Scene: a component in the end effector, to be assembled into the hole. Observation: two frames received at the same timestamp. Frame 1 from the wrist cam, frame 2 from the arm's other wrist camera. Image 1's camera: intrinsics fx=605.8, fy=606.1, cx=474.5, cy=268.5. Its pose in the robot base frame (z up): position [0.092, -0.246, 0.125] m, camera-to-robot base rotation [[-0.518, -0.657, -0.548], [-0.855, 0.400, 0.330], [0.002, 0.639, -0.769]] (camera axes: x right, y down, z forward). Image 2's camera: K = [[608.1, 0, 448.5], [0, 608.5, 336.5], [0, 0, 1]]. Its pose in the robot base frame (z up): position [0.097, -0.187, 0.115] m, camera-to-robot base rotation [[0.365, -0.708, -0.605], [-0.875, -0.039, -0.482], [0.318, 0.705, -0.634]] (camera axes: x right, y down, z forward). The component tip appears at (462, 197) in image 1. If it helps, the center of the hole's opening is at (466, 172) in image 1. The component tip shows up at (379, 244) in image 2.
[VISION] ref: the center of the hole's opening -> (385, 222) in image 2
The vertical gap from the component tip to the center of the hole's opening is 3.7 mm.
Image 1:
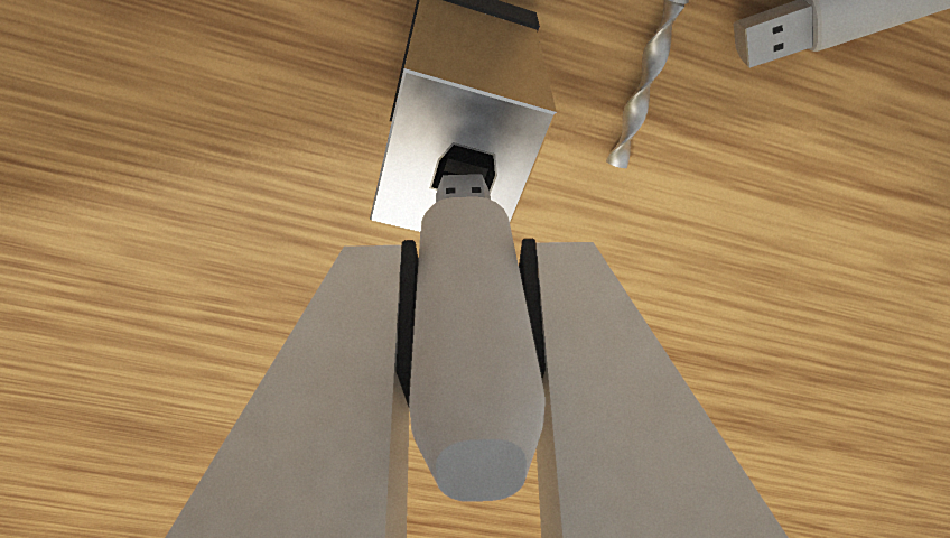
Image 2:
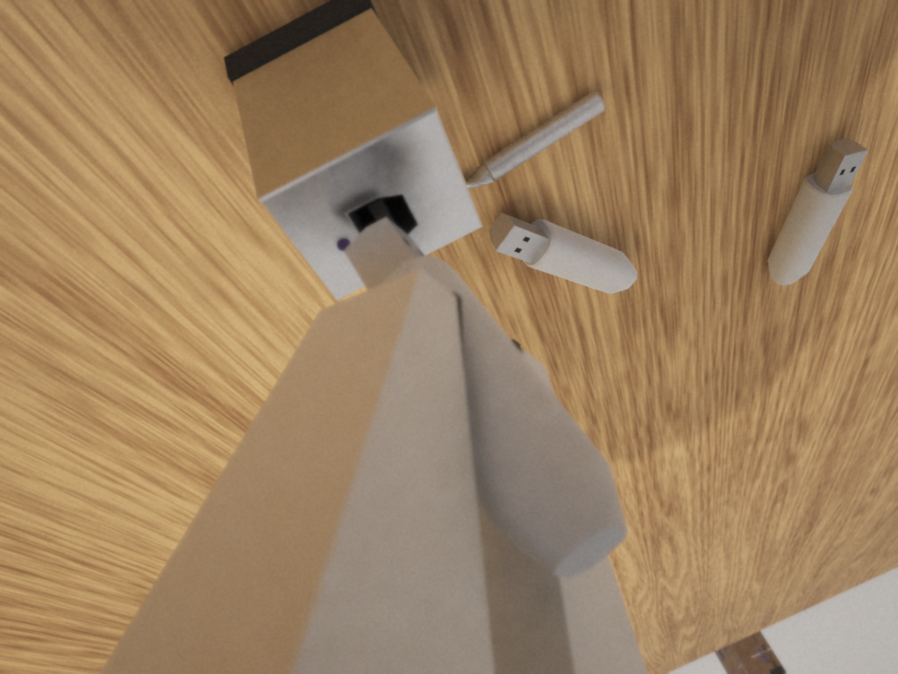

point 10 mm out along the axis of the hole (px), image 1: (465, 210)
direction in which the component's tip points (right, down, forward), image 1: [-0.05, -0.53, 0.85]
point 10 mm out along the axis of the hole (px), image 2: (404, 266)
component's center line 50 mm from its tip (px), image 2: (590, 550)
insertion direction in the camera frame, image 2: [-0.32, -0.71, 0.63]
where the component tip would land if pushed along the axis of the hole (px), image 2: (373, 229)
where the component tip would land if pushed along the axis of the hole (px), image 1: (463, 183)
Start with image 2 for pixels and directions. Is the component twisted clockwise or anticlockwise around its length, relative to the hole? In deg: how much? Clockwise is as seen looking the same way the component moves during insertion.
anticlockwise, 17.2°
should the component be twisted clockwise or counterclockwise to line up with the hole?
clockwise
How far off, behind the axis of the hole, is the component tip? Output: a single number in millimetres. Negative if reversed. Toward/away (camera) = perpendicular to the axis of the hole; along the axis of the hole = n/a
0.3
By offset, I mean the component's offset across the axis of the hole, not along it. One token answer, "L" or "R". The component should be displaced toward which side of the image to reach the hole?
R
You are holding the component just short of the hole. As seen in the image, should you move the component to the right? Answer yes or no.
Yes
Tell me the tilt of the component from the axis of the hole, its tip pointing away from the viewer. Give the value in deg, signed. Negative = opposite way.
0.8
